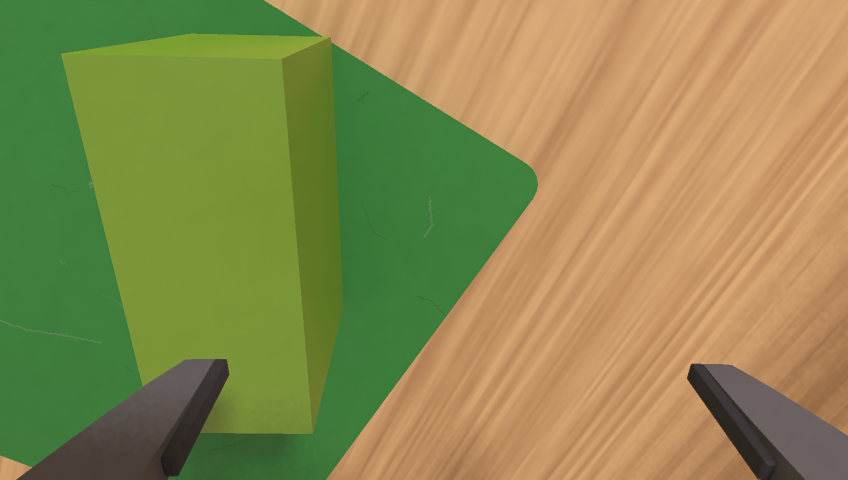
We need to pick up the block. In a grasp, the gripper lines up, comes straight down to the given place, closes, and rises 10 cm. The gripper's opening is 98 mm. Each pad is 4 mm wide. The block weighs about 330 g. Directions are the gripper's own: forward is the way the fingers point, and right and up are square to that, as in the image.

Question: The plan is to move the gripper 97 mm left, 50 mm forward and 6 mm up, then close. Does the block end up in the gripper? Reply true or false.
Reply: false
